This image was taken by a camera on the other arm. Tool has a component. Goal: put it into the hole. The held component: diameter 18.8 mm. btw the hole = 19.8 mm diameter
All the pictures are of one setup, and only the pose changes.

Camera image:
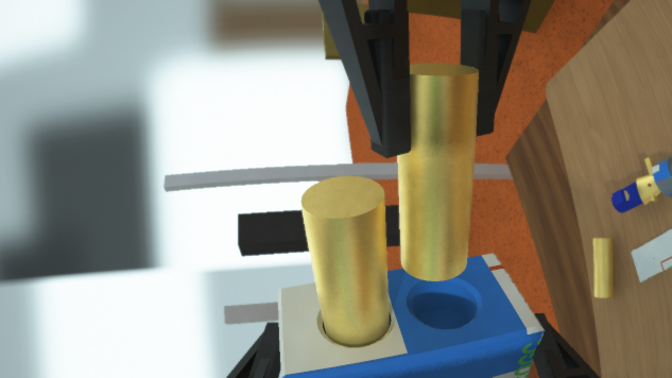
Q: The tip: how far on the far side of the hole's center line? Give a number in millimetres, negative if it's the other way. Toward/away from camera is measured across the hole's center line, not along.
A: +4
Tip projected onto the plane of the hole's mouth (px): [432, 289]

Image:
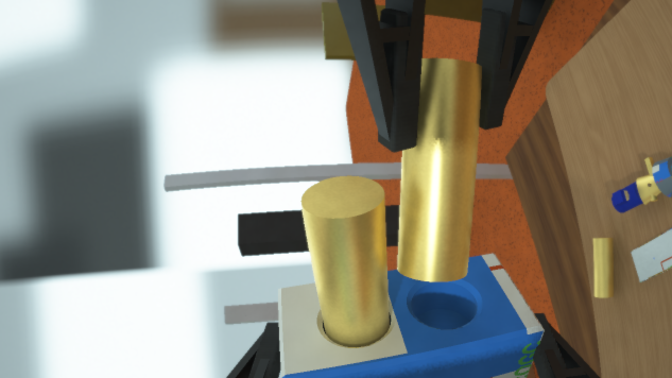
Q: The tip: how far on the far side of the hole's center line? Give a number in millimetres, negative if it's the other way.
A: -3
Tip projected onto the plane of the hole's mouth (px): [430, 306]

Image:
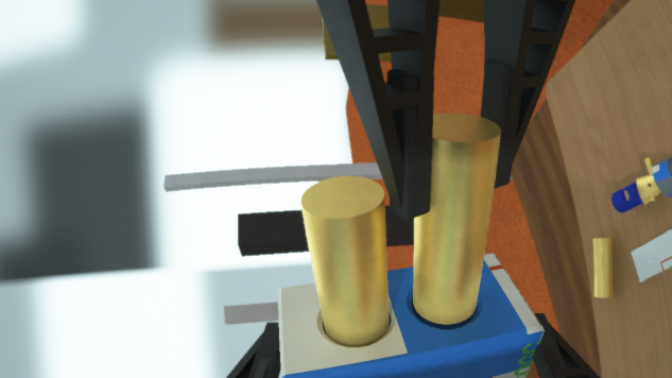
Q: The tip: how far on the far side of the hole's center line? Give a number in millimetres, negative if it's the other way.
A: 0
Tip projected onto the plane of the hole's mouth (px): [444, 300]

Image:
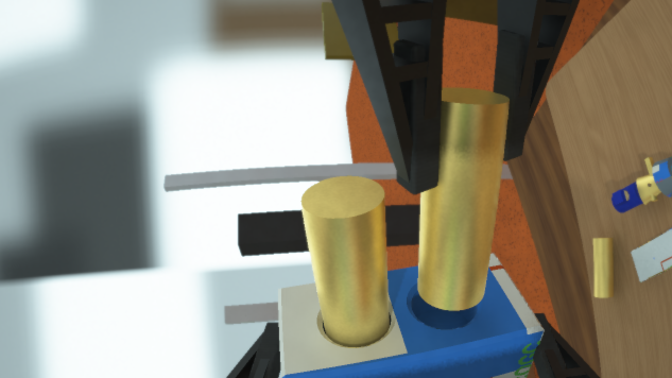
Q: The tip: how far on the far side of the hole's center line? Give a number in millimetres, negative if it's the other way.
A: -2
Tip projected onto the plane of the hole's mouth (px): [449, 305]

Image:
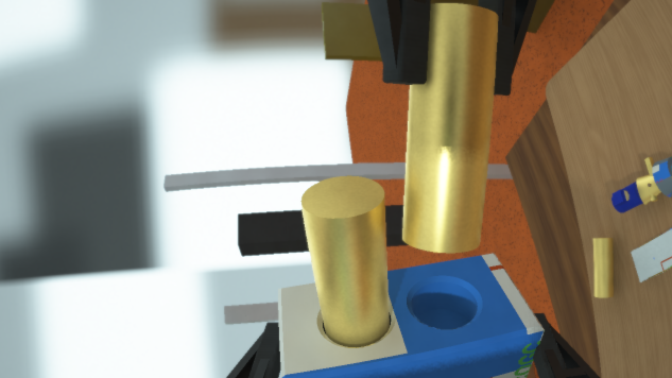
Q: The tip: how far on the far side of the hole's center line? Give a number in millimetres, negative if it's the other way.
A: -6
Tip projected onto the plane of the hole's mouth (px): [435, 315]

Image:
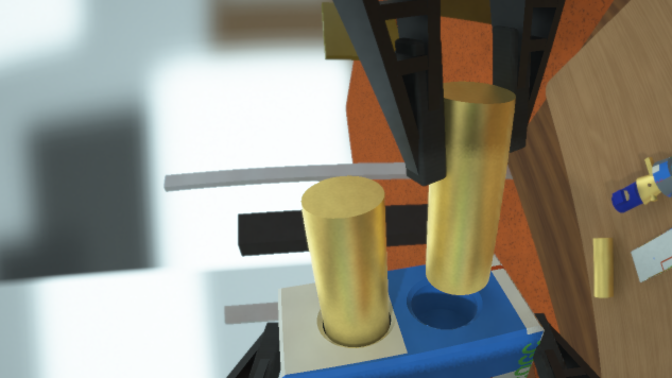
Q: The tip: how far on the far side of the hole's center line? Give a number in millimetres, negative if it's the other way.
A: +5
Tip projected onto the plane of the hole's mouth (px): [455, 290]

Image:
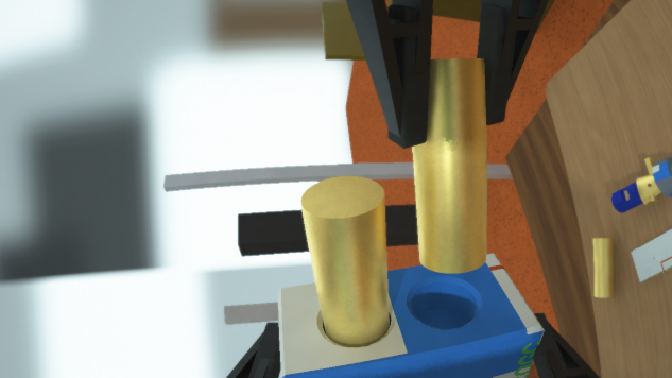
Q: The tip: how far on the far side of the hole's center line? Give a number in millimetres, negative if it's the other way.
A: +4
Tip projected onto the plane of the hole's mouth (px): [449, 292]

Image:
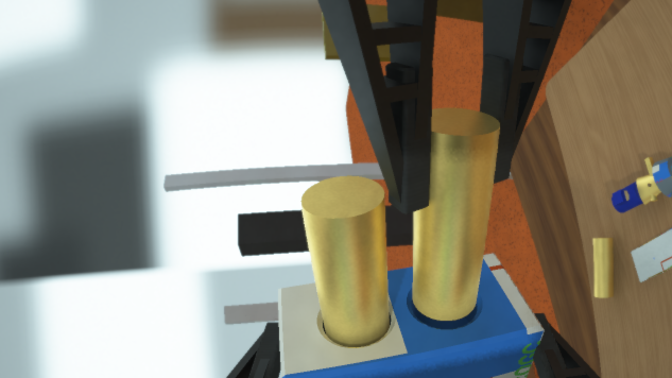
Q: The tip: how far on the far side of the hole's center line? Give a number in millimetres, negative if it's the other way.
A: 0
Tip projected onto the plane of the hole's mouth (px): [444, 300]
